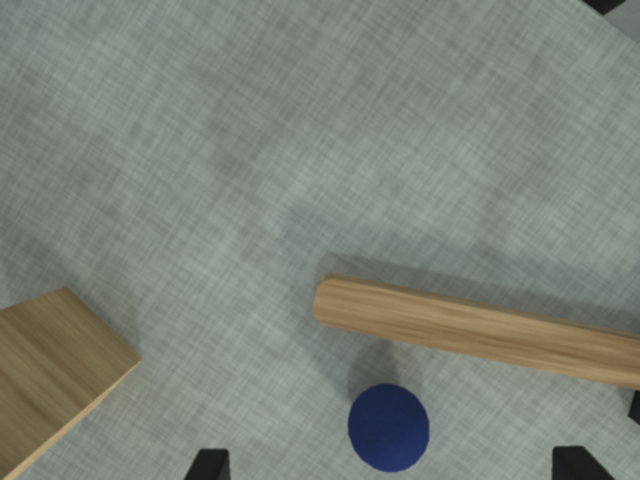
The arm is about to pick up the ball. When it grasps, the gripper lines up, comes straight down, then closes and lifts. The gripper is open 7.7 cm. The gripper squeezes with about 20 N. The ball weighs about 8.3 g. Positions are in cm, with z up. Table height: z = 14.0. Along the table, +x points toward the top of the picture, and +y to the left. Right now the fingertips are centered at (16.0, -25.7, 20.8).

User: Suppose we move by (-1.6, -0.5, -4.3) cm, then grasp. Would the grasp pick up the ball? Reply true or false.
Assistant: false

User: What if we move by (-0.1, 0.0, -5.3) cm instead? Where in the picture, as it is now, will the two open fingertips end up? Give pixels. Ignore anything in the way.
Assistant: (266, 381) and (479, 378)
